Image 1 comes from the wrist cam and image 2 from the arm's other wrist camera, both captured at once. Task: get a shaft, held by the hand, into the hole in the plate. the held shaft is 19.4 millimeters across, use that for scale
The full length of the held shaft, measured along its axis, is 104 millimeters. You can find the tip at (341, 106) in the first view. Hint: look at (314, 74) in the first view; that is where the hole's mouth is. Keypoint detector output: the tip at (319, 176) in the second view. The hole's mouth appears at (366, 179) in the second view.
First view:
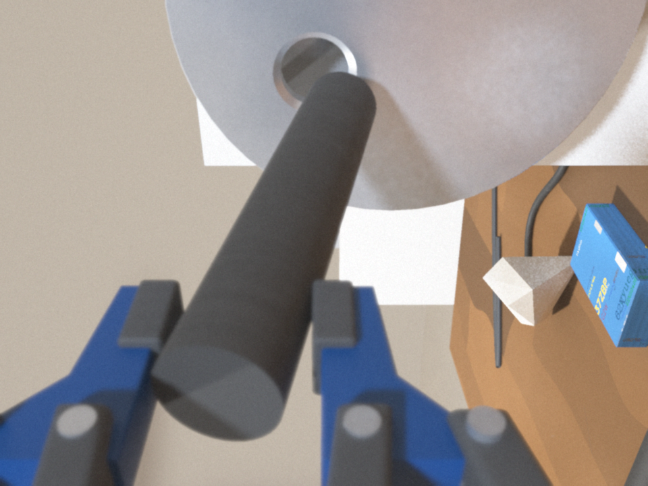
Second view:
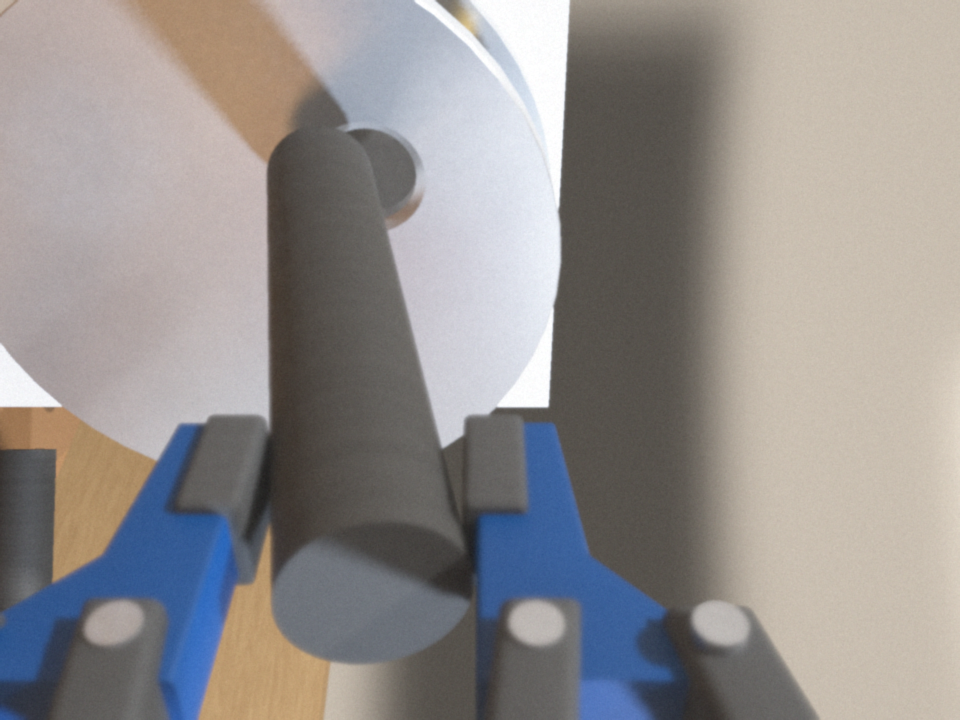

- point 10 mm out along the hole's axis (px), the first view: (314, 87)
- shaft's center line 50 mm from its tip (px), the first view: (301, 199)
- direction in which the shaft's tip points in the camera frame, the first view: [0.19, -0.57, 0.80]
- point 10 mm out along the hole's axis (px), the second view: (361, 200)
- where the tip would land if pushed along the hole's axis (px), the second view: (327, 154)
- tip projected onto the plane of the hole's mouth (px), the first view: (340, 92)
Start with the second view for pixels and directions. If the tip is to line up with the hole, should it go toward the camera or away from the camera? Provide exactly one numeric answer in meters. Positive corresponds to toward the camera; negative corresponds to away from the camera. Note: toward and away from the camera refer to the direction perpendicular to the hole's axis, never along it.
-0.0025
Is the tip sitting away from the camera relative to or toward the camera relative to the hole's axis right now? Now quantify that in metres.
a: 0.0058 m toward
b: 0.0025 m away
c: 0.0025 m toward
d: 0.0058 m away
c
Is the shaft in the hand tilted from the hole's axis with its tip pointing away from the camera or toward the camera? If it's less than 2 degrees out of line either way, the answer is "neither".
away
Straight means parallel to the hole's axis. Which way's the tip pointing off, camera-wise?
Away from the camera.
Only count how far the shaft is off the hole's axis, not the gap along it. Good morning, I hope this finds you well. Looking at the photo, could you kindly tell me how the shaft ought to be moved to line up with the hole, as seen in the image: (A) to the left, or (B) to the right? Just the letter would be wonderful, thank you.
B
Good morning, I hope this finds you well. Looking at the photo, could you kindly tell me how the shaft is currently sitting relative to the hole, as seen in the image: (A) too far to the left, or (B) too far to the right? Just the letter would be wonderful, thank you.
A
